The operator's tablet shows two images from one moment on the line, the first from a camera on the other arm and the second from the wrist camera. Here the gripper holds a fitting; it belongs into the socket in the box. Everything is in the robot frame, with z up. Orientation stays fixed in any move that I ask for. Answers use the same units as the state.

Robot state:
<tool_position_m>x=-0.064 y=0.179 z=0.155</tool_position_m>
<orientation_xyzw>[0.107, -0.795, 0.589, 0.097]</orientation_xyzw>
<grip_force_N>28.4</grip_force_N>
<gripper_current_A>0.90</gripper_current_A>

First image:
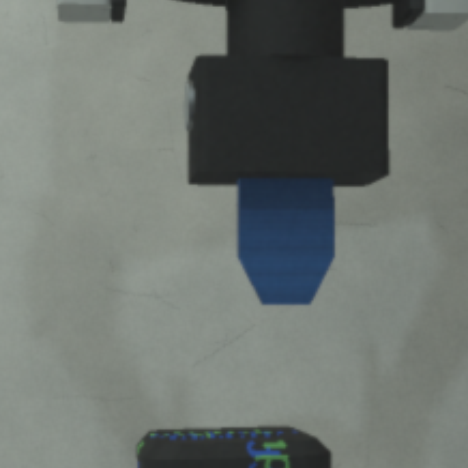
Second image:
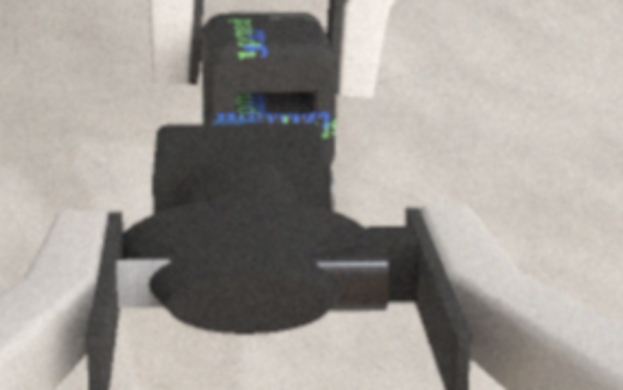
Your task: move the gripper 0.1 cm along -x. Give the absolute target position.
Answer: x=-0.065 y=0.179 z=0.155
